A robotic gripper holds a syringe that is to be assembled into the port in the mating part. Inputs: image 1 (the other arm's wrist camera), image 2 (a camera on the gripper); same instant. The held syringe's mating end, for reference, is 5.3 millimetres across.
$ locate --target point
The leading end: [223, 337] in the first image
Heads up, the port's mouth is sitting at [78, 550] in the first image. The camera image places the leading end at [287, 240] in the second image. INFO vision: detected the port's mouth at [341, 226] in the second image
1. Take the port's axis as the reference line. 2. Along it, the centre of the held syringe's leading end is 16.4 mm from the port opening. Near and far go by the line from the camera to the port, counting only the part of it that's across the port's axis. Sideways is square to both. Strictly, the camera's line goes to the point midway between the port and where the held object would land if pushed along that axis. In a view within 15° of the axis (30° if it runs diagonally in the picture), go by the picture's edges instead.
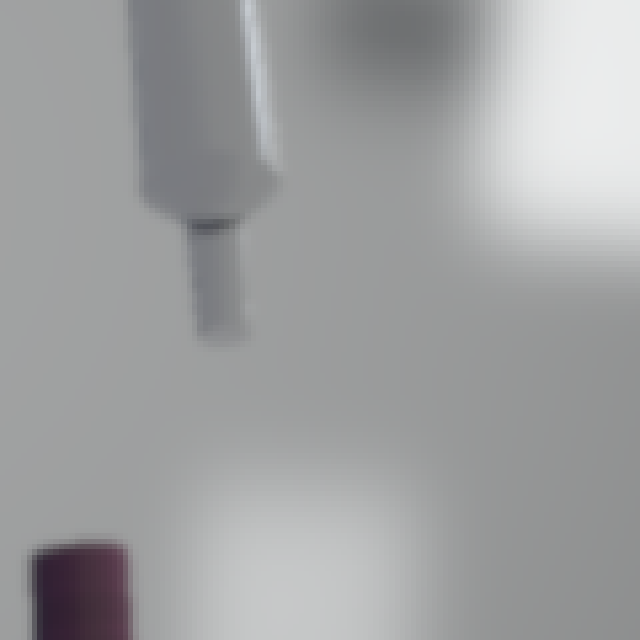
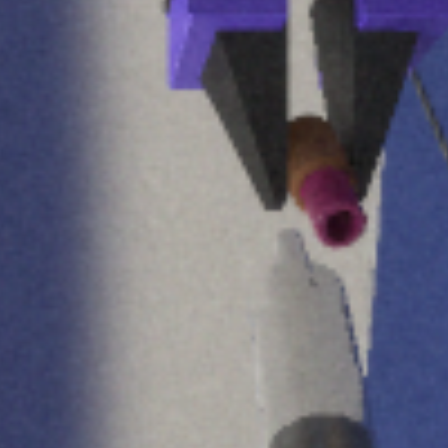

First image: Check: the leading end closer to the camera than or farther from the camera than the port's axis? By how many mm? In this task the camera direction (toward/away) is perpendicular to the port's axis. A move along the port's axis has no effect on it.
Closer, 3.4 mm
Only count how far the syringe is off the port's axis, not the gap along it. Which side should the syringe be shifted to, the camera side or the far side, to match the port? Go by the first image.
The far side, 3.4 mm.
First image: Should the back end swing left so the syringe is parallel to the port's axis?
Yes
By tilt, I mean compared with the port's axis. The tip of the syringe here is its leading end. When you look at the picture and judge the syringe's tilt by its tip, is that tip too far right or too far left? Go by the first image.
The tip is too far left.
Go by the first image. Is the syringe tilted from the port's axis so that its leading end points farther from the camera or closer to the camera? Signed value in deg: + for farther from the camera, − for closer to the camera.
-3
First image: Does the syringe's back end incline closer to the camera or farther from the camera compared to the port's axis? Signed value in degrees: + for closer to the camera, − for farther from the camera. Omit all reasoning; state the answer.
-3
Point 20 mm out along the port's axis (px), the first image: [61, 330]
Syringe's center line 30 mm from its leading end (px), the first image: [196, 46]
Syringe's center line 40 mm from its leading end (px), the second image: [316, 432]
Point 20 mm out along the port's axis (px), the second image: [370, 295]
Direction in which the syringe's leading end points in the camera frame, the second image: [0.11, -0.37, 0.92]
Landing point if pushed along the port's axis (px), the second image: [268, 186]
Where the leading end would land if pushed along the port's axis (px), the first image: [244, 525]
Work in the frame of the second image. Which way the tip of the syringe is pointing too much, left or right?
It points too much to the right.
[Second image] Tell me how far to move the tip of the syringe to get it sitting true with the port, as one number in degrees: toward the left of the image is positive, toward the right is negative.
5°
